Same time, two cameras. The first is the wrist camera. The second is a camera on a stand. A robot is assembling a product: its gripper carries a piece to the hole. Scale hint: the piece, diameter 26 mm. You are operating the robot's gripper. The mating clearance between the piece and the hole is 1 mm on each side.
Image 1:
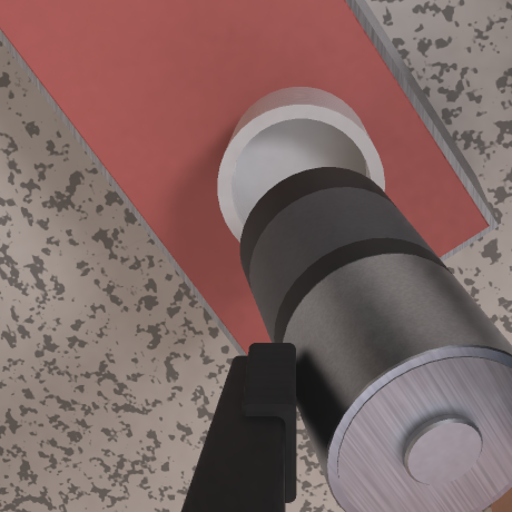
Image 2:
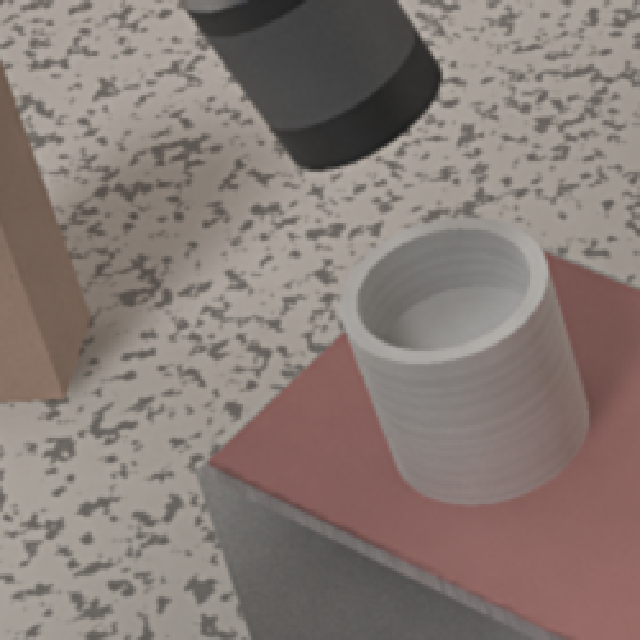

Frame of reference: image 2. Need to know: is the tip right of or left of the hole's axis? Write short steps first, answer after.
Tip at (367,114), hole at (443,288)
Gap along the axis ≈ 35.6 mm
Pushed straight in, it lands at (427,291)
Its miss has a component of 16.6 px left
Scale that way ≈ 6.36 px/mm
Offset = 16.6 / 6.36 = 2.6 mm
Answer: left

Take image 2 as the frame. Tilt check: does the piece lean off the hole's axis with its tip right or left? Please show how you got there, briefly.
Tip at (367,114)
10 mm back along its center line: (331,61)
If it were straight, that would be at (349,60)
The difference has a component of 17.3 px left
At about 6.95 px/mm, that's 17.3 / 6.95 = 2.5 mm
Its rear end leans asin(2.5 / 10) = 14° that way, so its tip points right
Answer: right

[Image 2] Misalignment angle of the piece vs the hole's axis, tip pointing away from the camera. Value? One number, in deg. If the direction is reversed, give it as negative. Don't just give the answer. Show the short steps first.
If it were straight, the piece would be seen about 54° from end-on
It's seen about 65° from end-on
Its rear end leans 65 - 54 = 11° away from the camera, so its tip points toward the camera
Answer: -11
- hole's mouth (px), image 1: (301,188)
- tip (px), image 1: (319,241)
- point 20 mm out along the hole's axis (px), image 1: (302,213)
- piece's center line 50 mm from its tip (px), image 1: (440,446)
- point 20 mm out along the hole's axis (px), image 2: (411,192)
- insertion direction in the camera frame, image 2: [0.12, 0.64, 0.76]
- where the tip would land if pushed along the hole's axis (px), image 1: (314,191)

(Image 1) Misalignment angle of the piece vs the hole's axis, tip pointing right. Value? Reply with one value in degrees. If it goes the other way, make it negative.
-14

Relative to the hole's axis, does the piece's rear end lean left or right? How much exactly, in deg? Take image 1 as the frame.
right, 14 deg
